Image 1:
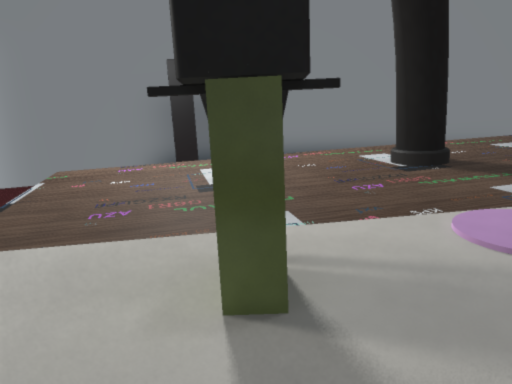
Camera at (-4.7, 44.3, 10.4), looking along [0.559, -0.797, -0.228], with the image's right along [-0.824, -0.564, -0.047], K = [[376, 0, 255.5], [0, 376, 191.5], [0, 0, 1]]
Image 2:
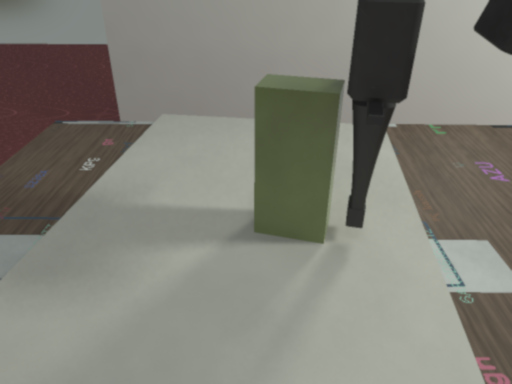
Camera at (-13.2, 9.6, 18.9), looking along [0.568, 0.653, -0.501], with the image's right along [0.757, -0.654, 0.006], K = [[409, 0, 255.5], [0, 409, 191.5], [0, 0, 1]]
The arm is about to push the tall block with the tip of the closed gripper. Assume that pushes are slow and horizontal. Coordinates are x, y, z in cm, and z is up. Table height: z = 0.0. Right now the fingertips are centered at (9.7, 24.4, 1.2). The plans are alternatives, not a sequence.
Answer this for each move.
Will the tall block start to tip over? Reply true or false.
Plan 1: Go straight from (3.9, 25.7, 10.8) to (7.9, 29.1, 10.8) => true
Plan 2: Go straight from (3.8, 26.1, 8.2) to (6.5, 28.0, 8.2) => true
